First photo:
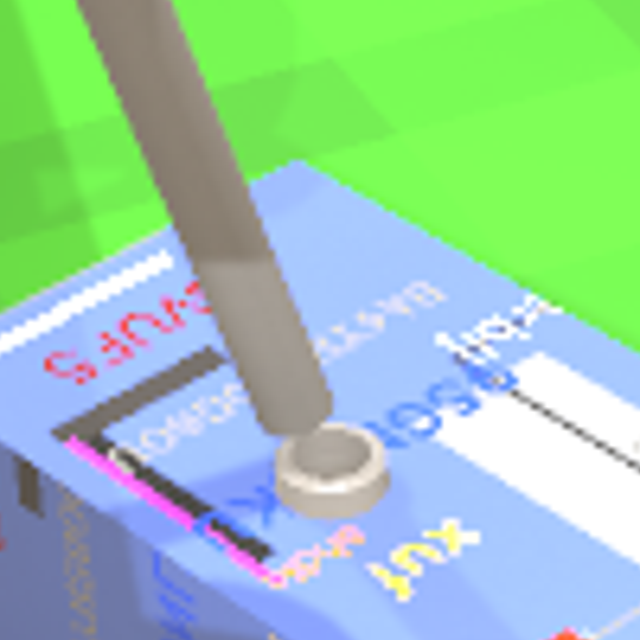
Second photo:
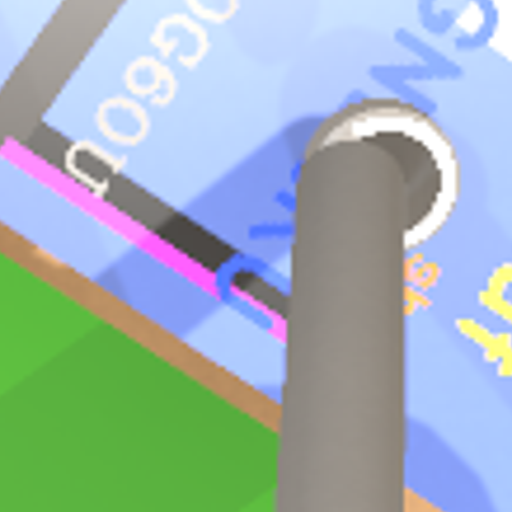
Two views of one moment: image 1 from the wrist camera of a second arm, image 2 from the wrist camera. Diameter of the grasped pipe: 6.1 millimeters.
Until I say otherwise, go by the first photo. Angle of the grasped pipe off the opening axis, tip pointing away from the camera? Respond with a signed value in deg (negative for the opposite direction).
+10
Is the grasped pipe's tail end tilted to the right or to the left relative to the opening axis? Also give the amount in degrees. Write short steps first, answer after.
Tip at (296, 409)
30 mm back along its center line: (177, 129)
If it were straight, that would be at (274, 71)
The difference has a component of 99.4 px to the left
At about 13.99 px/mm, that's 99.4 / 13.99 = 7.1 mm
Its tail end leans asin(7.1 / 30) = 14° that way, so its tip points to the right
Final answer: 14° left
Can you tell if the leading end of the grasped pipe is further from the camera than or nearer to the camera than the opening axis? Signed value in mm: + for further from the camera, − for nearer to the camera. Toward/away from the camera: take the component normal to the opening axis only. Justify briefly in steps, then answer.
The first photo: tip at (296, 409), opening at (330, 453)
The second photo: tip at (350, 188), opening at (386, 184)
Let g be the gap along the axis, d the offset away from the first photo's camera, and s the offset to the right in the first photo
s ≈ -2.4 mm
In the first photo it looks 3.5 mm out along the axis: 0.8 g + 0.6 d = 3.5
In the second photo it looks -1.0 mm out along the axis: 0.31 g - 0.88 d + 0.37 s = -1.0
Solving: g = 3.4 mm, d = 1.3 mm
Final answer: +1.3
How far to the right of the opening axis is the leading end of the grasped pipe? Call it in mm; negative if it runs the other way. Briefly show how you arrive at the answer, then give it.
Tip at (296, 409), opening at (330, 453)
Gap along the axis ≈ 3.4 mm
Pushed straight in, it lands at (298, 445)
Its miss has a component of 31.6 px to the left
Scale that way ≈ 13.01 px/mm
Offset = 31.6 / 13.01 = 2.4 mm
Final answer: -2.4
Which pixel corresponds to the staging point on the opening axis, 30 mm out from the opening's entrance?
(311, 119)
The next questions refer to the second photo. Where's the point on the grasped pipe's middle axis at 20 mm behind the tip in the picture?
(344, 364)
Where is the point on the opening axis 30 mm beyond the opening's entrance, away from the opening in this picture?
(505, 333)
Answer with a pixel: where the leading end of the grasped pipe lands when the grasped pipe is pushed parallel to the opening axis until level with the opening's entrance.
(340, 174)
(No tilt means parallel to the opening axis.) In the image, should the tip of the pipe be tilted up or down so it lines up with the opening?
down
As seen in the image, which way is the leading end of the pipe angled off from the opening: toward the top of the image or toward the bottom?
top
